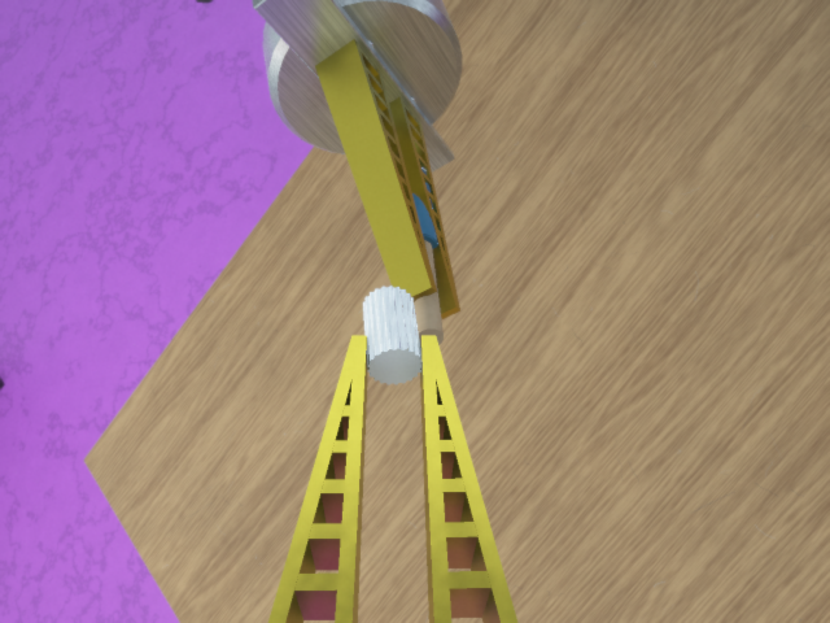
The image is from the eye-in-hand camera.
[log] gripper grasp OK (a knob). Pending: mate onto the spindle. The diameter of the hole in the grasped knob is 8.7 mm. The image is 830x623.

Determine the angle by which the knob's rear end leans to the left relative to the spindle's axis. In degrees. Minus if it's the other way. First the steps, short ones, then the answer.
Leading end at (388, 304)
20 mm back along its center line: (394, 358)
If it were straight, that would be at (390, 358)
The difference has a component of 3.8 px to the right
At about 3.88 px/mm, that's 3.8 / 3.88 = 1.0 mm
Its rear end leans asin(1.0 / 20) = 3° that way, so its leading end points to the left
Final answer: -3
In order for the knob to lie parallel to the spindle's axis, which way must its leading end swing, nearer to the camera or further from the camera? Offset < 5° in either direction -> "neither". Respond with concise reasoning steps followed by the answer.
If it were straight, the knob would be seen about 44° from end-on
It's seen about 44° from end-on
Its rear end leans 44 - 44 = 0°
Final answer: neither
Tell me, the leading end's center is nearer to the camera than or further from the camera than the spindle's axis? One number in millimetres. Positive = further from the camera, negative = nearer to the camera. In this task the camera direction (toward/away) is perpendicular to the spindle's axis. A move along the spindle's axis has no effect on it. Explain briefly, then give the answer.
Leading end at (388, 304), spindle at (430, 338)
Gap along the axis ≈ 0.5 mm
Pushed straight on, it lands at (388, 303)
Its miss has a component of 38.0 px nearer to the camera
Scale that way ≈ 2.39 px/mm
Offset = 38.0 / 2.39 = 15.9 mm
Final answer: -15.9
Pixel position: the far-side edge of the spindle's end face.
(430, 347)
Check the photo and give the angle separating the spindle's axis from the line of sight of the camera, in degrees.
48°
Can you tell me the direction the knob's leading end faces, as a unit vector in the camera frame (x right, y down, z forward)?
[-0.11, -0.70, 0.71]
